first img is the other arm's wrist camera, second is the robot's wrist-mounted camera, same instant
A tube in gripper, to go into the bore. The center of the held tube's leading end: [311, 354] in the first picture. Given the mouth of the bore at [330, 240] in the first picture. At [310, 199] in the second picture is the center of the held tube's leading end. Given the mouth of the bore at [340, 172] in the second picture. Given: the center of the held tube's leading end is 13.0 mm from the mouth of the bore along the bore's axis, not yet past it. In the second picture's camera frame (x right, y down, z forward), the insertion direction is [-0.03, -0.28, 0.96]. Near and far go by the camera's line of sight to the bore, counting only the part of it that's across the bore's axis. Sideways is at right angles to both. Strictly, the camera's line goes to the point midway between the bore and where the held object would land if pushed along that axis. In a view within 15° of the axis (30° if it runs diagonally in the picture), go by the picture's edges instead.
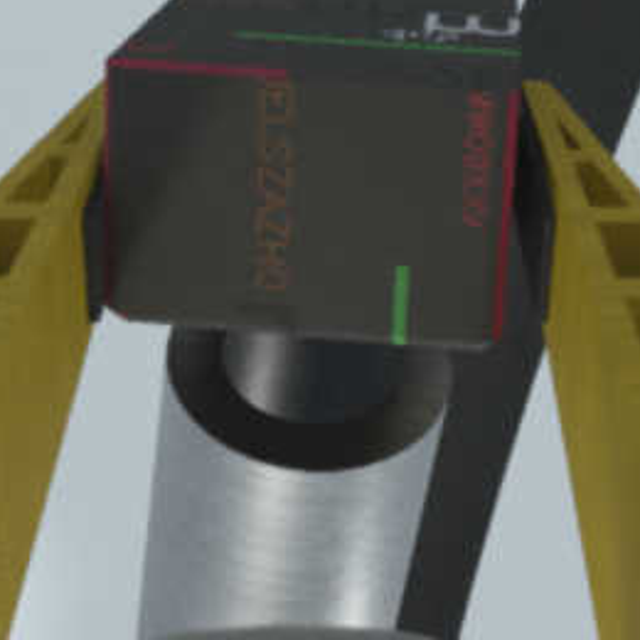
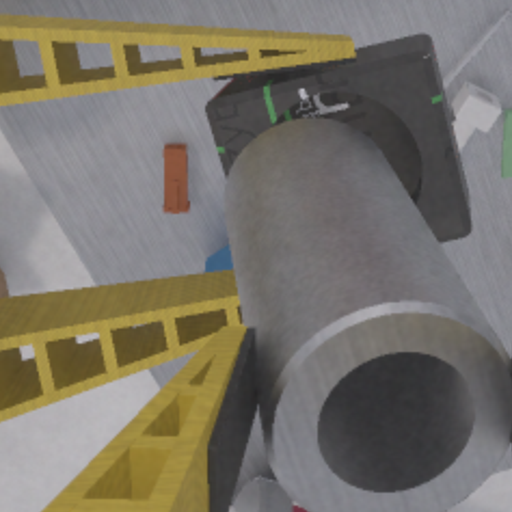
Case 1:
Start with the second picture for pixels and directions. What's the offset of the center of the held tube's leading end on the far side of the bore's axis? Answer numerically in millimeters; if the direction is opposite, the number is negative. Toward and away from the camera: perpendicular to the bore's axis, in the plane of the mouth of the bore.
+4

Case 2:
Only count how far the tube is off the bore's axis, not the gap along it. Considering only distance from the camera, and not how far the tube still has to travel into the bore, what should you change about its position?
Move it closer to the camera

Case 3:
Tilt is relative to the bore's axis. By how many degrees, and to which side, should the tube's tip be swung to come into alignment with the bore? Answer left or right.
15 degrees, right

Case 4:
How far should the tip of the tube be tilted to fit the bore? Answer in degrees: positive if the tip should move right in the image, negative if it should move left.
+15°

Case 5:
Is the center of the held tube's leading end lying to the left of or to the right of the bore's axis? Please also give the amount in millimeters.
4 mm left

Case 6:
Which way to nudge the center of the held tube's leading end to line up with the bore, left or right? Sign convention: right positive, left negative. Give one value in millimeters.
+4
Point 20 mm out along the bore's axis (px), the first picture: [325, 380]
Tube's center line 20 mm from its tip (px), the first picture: [292, 466]
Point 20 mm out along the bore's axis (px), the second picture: [332, 197]
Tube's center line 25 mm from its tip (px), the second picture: [328, 244]
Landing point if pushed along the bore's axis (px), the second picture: [317, 183]
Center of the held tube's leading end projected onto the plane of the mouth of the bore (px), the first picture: [314, 260]

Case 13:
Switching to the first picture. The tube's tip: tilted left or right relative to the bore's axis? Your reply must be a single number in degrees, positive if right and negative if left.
+6

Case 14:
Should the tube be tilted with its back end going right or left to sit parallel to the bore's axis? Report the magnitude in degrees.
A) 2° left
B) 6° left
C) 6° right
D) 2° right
C

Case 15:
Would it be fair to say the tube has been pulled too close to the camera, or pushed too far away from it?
pulled
